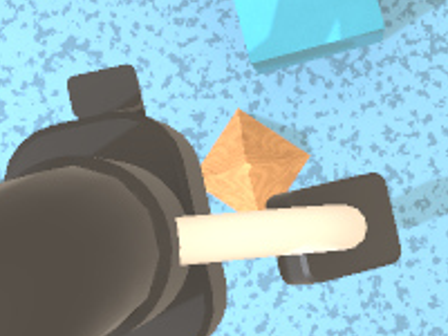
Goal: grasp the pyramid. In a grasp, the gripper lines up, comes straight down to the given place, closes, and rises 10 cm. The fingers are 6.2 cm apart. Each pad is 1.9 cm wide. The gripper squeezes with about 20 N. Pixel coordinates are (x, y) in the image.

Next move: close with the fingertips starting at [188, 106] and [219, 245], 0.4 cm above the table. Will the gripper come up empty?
Yes.
